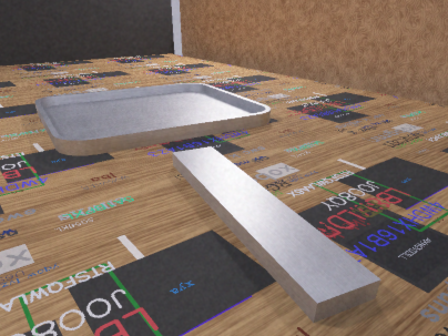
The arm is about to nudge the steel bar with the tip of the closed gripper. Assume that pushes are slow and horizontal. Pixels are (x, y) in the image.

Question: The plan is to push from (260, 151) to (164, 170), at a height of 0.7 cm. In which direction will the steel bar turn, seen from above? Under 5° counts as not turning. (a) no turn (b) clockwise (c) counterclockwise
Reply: c
